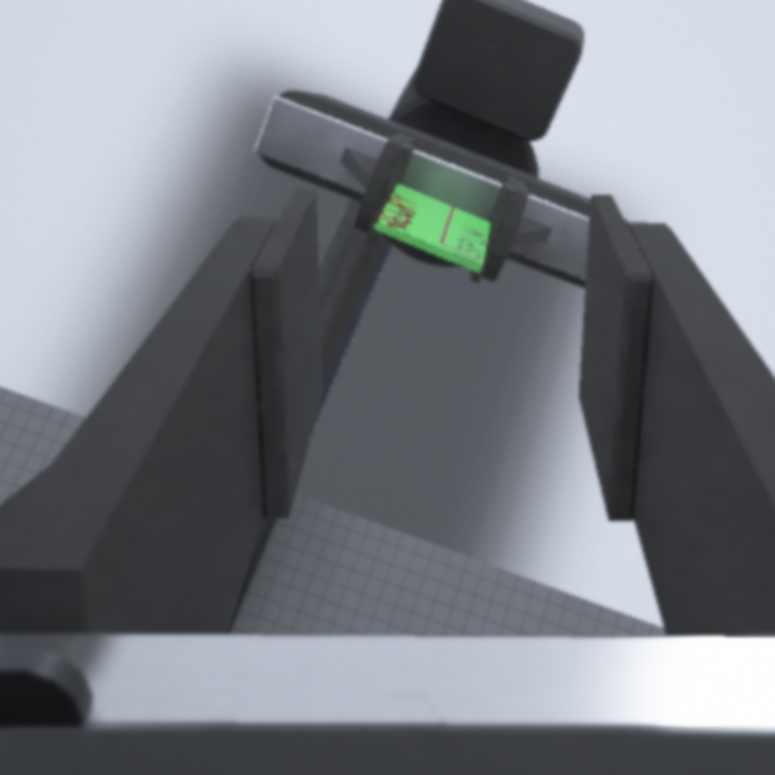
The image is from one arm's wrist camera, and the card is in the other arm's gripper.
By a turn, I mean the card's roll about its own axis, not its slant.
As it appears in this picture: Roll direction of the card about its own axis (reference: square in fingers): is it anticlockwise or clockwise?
clockwise

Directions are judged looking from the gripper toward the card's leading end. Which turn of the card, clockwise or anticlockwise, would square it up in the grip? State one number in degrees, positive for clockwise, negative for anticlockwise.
+2
